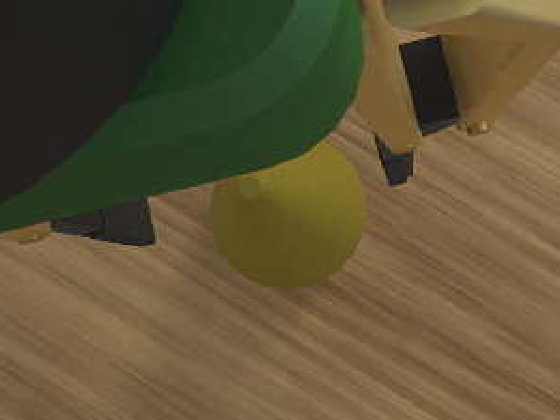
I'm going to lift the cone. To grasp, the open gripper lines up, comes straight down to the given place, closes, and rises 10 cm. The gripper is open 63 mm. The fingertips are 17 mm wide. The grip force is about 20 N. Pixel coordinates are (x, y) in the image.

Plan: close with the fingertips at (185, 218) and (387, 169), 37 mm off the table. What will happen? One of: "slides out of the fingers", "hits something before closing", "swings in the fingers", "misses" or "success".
success
